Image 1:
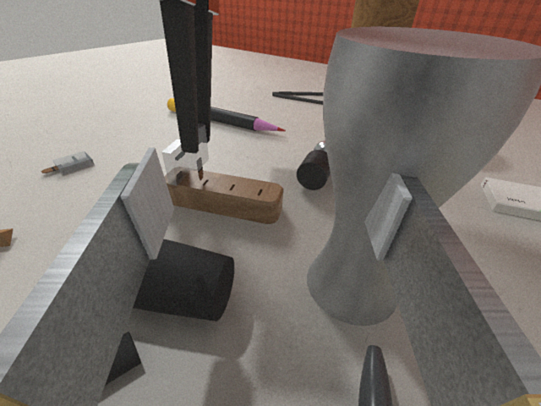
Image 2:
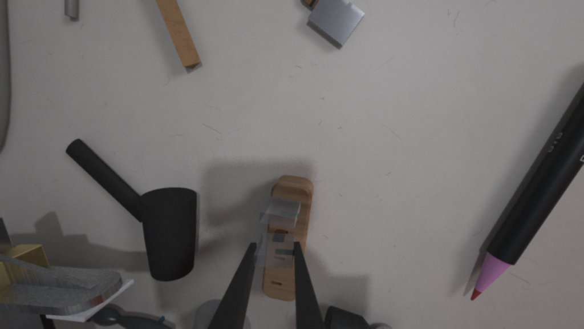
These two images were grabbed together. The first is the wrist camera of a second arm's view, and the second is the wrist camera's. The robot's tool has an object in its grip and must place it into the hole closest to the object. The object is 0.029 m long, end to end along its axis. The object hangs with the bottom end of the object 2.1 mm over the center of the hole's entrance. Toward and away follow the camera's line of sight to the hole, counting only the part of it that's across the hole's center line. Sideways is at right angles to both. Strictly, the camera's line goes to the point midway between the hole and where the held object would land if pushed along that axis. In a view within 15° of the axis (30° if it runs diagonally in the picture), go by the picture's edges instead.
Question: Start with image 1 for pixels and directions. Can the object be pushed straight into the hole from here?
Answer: Not yet. Swing the object's rear end 5° towards the camera, pivoting on its tip. Roll it 5° clockwise, as seen from its rear end. Shift the object 2.0 mm right and 0.5 mm towards the camera. Then slide it straight in.
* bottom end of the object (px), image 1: (201, 179)
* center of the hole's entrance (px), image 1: (205, 182)
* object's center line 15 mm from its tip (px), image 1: (198, 154)
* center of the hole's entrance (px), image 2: (282, 231)
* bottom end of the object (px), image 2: (280, 229)
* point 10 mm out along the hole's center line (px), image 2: (278, 241)
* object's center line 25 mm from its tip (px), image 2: (274, 256)
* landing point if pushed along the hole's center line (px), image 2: (281, 227)
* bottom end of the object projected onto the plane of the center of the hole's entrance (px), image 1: (202, 182)
